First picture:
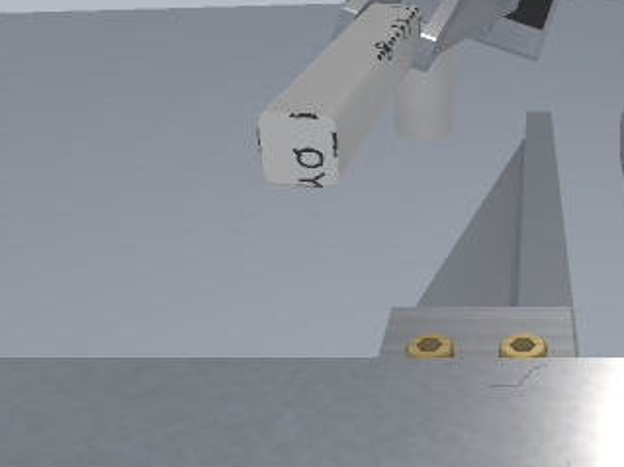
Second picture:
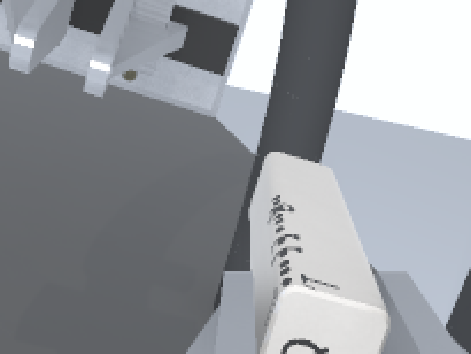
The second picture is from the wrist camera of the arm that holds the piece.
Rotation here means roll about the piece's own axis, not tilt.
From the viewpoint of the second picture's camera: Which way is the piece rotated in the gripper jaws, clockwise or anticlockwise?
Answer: clockwise
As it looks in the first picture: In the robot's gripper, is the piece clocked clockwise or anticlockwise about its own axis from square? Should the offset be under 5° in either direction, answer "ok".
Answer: anticlockwise
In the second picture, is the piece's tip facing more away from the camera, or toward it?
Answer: away
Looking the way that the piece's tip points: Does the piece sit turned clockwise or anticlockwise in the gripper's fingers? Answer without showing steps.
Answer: clockwise
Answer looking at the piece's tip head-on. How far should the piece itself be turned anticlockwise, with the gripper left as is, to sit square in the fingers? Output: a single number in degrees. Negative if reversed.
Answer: -16.7
